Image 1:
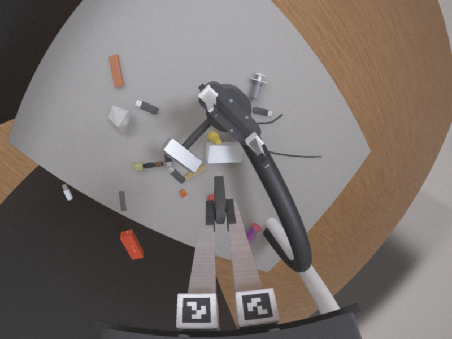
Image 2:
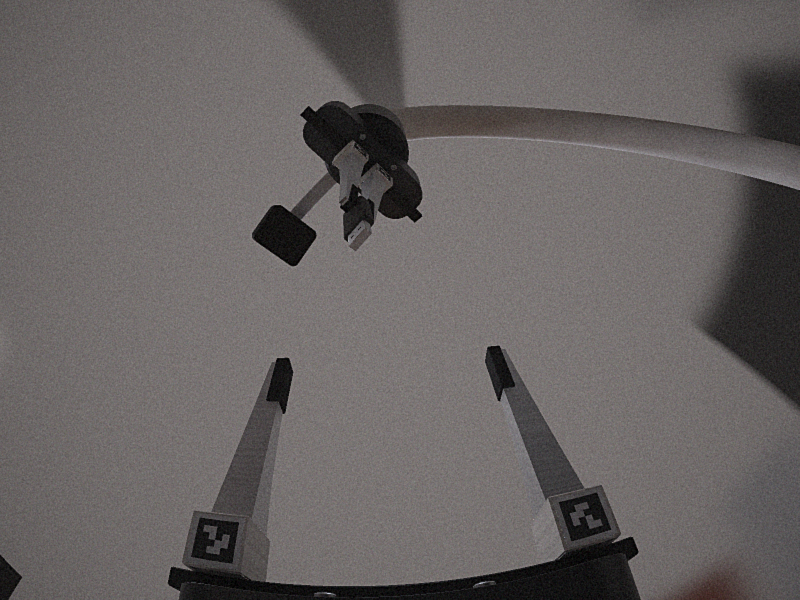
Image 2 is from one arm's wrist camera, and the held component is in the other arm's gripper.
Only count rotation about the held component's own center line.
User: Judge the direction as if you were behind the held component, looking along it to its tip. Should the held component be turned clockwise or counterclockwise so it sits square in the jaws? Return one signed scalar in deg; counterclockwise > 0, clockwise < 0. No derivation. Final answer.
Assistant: 4.2
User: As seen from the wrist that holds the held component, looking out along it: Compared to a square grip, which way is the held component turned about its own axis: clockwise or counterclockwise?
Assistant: Clockwise
